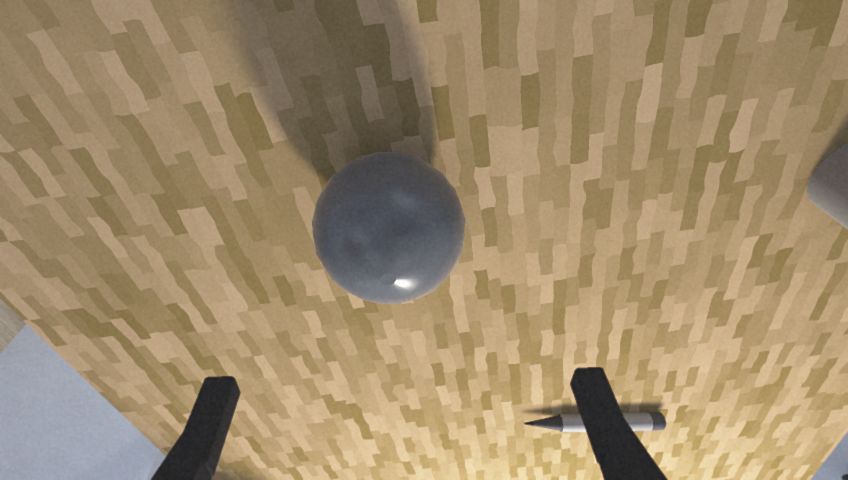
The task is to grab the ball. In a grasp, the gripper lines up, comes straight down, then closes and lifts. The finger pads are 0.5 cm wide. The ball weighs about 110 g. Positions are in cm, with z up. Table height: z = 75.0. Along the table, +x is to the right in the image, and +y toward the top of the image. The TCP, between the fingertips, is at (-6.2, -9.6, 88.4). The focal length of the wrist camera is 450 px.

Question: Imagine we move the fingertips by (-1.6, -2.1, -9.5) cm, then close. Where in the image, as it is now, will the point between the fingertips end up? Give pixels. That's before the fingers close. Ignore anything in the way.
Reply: (372, 233)

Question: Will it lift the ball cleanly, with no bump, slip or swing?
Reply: Yes.

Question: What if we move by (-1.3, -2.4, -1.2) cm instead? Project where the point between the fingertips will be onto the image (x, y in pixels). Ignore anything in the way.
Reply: (369, 395)

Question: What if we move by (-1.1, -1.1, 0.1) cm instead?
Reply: (370, 408)

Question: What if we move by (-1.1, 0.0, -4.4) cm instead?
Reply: (373, 273)

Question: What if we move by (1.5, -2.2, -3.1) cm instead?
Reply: (448, 340)
